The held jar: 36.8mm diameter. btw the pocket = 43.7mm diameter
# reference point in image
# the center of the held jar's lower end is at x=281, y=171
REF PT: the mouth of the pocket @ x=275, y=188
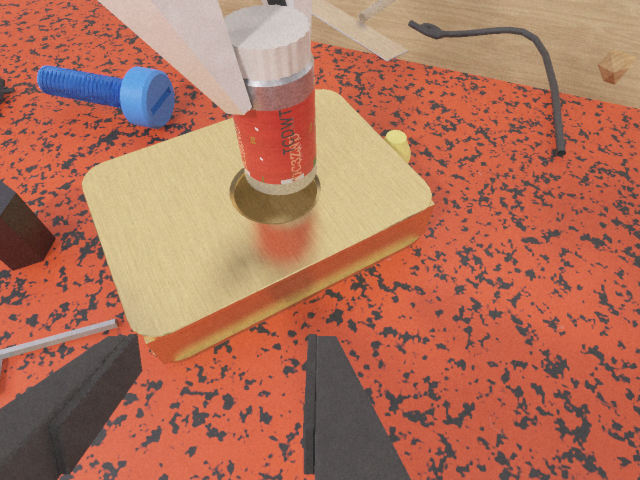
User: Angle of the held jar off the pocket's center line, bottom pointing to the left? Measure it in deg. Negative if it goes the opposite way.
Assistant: -1.0

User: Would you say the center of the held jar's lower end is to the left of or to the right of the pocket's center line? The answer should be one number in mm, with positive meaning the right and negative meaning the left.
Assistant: 4

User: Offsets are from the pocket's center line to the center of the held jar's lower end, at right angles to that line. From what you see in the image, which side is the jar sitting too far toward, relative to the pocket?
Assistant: The right

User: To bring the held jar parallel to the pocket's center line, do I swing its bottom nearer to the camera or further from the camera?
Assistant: Further

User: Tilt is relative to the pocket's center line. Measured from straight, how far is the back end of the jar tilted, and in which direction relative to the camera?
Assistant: 2.1°, away from the camera

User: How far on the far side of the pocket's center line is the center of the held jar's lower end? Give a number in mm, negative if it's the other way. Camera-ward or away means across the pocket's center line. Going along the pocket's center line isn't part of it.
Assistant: 5

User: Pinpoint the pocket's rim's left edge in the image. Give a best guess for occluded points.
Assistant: x=233, y=192

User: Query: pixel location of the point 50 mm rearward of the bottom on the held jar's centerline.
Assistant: x=270, y=84

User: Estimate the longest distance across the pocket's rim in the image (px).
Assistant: 84 px

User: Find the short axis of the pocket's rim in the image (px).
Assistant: 62 px

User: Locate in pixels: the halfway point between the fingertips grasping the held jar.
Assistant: x=271, y=83

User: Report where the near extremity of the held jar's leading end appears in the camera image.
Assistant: x=283, y=194

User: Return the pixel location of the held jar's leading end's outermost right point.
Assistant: x=312, y=168

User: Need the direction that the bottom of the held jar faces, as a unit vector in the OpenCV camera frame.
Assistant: [0.01, 0.61, 0.80]

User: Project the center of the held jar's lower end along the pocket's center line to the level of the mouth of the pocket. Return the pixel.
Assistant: x=282, y=180
